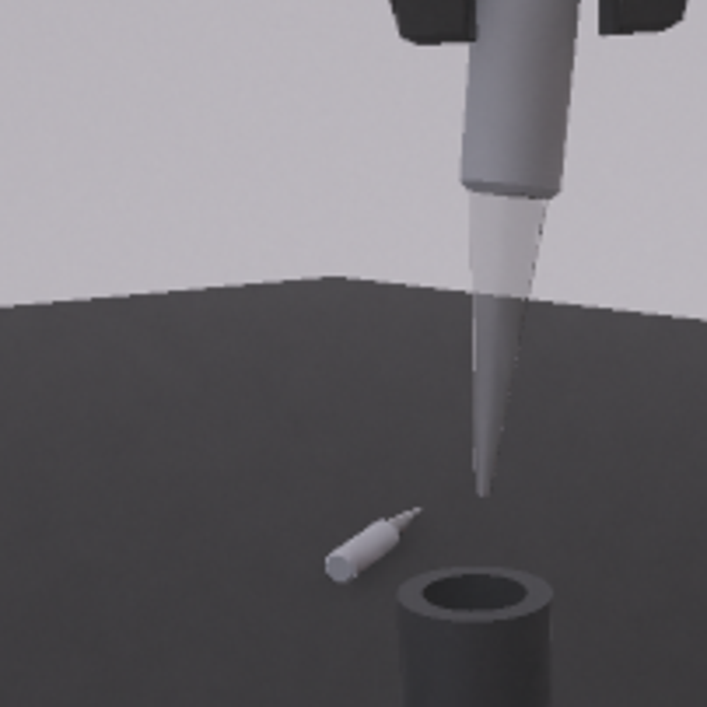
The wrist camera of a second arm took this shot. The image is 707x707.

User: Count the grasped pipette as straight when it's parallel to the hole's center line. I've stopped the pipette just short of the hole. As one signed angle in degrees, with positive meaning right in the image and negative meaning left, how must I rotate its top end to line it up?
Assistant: -6°
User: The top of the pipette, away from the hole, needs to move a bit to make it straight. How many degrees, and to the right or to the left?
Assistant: 6° to the left
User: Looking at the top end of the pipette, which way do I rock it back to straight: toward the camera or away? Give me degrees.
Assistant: Toward the camera, 4°
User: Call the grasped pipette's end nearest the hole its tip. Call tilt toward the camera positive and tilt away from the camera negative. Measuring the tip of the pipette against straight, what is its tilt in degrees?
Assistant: +4°
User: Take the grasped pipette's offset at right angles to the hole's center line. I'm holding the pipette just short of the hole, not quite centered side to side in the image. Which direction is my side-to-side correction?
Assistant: Leftward.
